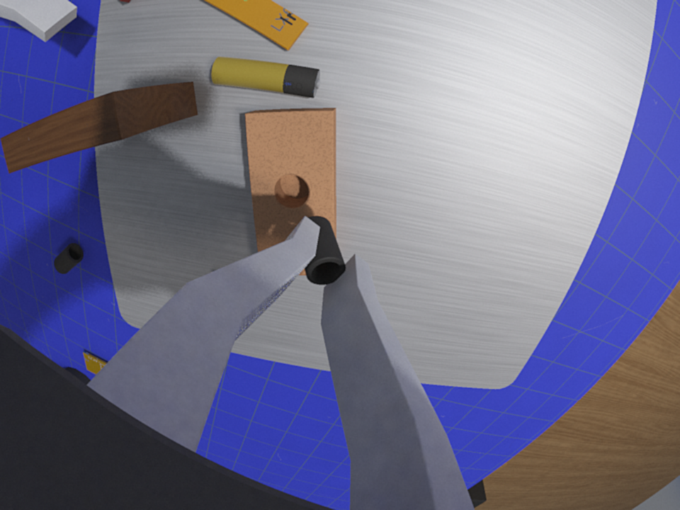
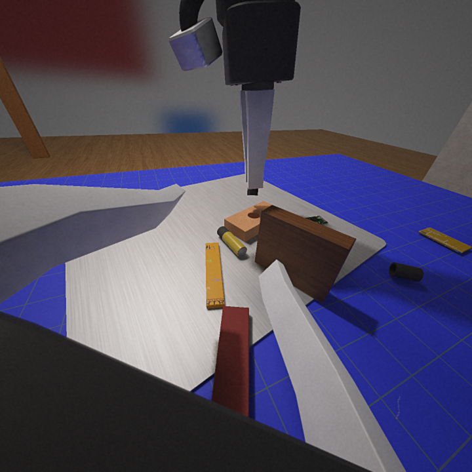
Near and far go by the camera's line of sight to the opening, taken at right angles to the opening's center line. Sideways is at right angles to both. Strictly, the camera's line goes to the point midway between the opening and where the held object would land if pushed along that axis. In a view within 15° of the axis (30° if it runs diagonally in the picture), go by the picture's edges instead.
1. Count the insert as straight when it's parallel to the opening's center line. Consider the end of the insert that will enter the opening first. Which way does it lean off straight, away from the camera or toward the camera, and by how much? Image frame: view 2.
Toward the camera, 24.6°
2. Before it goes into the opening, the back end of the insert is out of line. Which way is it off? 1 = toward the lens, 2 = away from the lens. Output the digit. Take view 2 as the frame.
2
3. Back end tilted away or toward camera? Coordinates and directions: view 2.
away
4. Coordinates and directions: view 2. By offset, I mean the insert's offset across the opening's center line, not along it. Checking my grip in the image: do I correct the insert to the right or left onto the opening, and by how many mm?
Right, 5 mm
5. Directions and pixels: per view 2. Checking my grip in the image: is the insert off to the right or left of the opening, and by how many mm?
Left, 5 mm
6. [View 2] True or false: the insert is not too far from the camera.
False
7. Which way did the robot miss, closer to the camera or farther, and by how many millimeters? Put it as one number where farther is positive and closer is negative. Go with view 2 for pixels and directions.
+16 mm
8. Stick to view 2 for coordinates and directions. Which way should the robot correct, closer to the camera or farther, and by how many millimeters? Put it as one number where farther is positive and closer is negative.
-16 mm
